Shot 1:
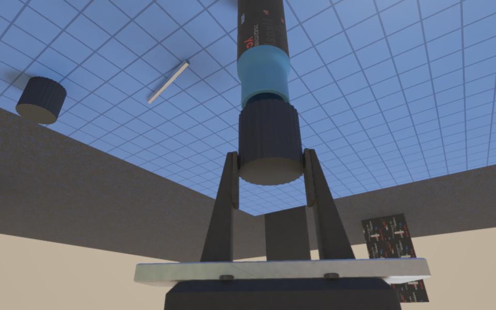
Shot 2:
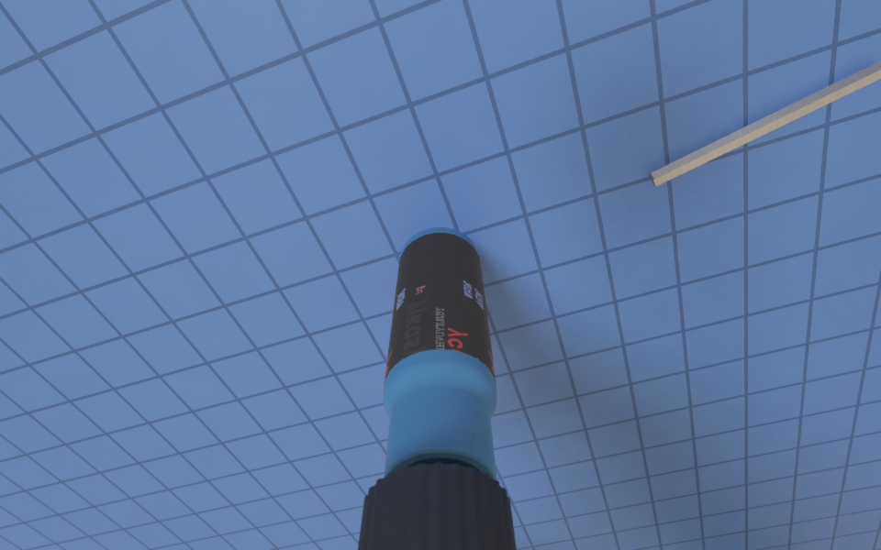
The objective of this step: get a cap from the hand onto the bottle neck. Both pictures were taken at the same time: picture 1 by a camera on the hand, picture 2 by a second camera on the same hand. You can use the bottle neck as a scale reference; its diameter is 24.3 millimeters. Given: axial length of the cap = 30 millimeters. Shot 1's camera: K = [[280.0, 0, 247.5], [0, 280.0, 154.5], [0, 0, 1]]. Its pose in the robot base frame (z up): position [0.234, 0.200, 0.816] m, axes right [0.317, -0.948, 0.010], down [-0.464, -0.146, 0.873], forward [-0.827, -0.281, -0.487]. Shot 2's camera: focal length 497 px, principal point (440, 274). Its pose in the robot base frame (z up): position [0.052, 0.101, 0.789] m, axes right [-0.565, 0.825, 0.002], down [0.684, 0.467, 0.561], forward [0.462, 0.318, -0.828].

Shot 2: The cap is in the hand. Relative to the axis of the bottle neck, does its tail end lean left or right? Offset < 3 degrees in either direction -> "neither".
neither
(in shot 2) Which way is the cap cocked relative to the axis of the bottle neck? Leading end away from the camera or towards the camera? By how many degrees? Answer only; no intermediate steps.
0 degrees
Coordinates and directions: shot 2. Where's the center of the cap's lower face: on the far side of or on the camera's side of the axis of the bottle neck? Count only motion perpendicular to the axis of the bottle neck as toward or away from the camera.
Camera's side
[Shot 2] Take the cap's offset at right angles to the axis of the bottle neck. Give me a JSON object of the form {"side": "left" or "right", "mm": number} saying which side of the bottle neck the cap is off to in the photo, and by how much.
{"side": "left", "mm": 1}
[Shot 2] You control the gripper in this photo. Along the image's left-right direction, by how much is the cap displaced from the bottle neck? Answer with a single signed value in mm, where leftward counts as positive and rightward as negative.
+1 mm
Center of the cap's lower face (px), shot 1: (268, 118)
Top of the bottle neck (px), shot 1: (265, 106)
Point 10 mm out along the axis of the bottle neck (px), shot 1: (266, 122)
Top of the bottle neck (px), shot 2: (440, 486)
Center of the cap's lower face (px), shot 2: (437, 507)
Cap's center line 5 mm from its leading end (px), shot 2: (437, 532)
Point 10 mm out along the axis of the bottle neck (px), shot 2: (440, 532)
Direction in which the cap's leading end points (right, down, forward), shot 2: [0.00, -0.56, 0.83]
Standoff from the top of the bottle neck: 6 mm
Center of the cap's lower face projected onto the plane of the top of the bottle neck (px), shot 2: (437, 480)
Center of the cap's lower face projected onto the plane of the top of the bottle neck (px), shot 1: (267, 108)
